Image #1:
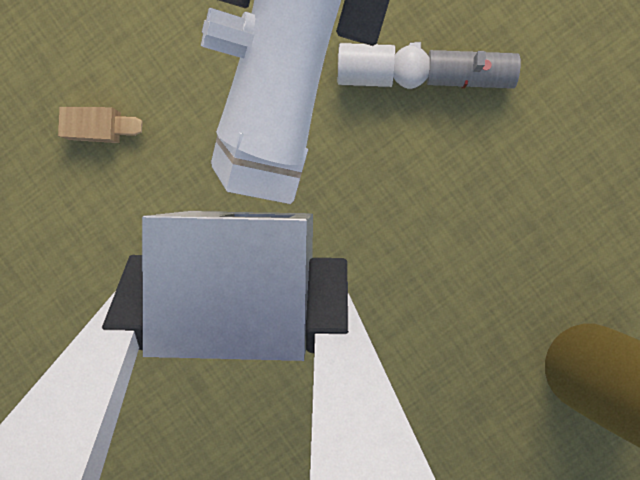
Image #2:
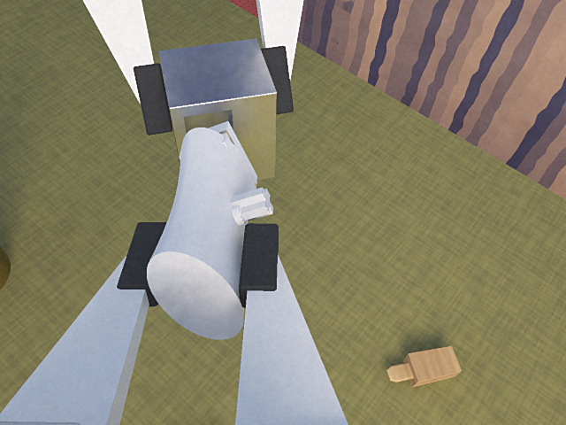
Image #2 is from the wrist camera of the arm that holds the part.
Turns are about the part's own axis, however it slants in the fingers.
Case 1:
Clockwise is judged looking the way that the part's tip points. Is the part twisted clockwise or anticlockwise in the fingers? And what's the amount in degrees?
anticlockwise, 22 deg
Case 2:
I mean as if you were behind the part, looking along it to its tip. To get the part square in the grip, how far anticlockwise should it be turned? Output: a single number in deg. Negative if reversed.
-22
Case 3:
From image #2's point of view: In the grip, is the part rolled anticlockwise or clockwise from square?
anticlockwise
